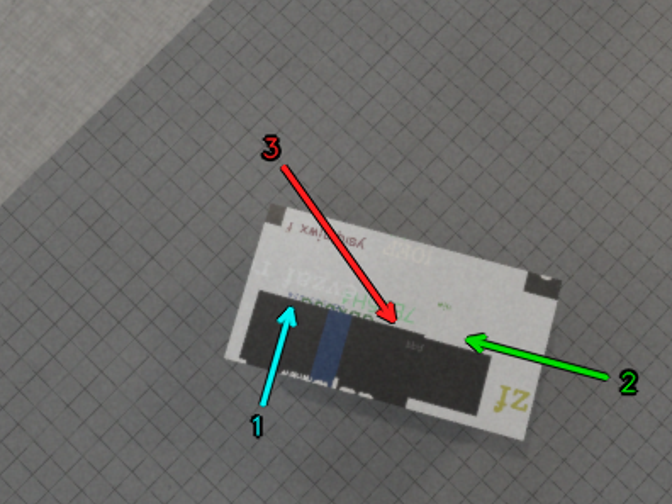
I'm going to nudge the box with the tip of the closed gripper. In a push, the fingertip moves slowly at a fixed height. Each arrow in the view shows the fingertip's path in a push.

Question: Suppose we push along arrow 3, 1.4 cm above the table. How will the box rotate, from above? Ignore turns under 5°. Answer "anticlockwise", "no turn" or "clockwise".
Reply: anticlockwise
